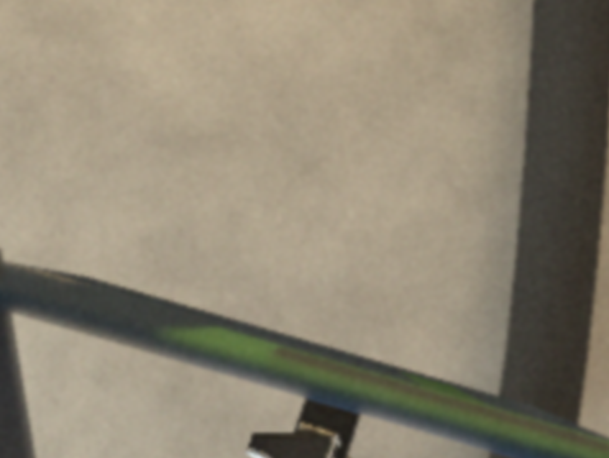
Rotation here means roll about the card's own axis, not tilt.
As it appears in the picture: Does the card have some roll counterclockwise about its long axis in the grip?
No
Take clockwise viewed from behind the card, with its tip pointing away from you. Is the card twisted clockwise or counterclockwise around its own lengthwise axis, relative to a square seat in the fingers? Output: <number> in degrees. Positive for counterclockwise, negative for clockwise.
-16
